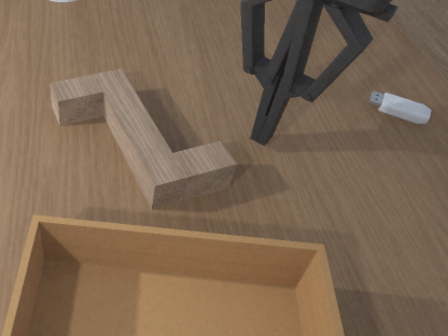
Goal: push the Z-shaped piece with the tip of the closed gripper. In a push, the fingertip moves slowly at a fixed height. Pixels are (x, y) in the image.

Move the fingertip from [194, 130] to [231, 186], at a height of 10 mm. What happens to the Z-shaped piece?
It slides, and turns clockwise by about 15° (seen from above).
